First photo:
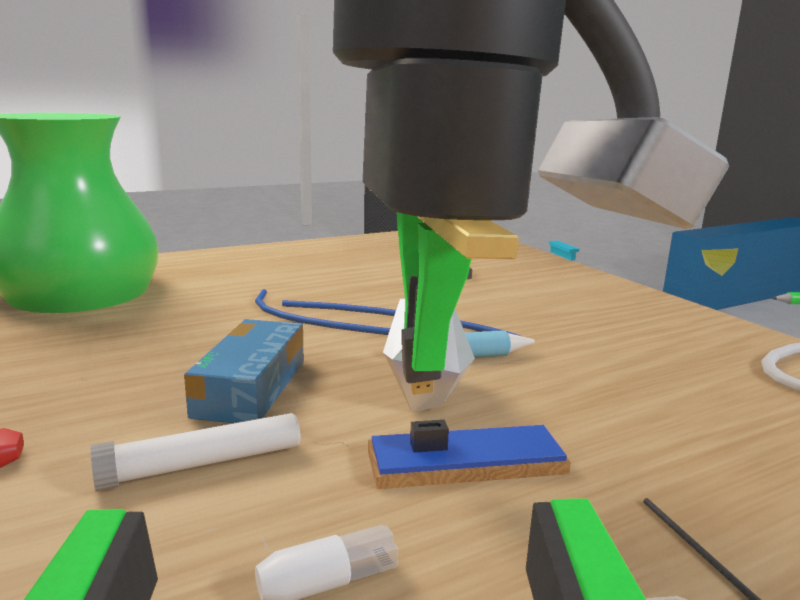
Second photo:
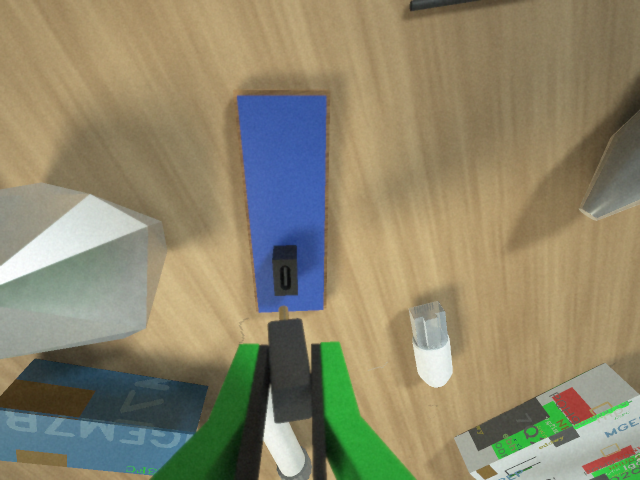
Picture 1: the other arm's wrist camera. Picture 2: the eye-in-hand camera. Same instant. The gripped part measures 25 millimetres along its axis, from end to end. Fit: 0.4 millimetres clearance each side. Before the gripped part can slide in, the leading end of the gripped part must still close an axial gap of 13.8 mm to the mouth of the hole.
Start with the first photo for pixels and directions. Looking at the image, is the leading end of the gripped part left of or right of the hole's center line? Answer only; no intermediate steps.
Left
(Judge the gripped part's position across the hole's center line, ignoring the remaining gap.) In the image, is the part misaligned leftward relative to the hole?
Yes
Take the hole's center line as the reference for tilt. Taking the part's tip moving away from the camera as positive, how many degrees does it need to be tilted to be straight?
-7°
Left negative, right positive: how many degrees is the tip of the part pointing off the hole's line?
4°
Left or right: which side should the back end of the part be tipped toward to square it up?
Right
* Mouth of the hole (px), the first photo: (429, 425)
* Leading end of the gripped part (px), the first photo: (422, 392)
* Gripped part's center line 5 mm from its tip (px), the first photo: (422, 380)
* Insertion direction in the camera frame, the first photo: [-0.03, 0.95, 0.32]
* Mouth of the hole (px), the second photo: (285, 278)
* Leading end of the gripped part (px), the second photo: (283, 316)
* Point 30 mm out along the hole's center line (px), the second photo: (282, 353)
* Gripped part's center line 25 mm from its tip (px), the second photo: (292, 404)
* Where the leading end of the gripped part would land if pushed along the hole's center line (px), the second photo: (284, 286)
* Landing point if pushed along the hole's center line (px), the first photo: (421, 425)
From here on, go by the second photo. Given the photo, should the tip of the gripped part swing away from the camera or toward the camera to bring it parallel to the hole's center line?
Away
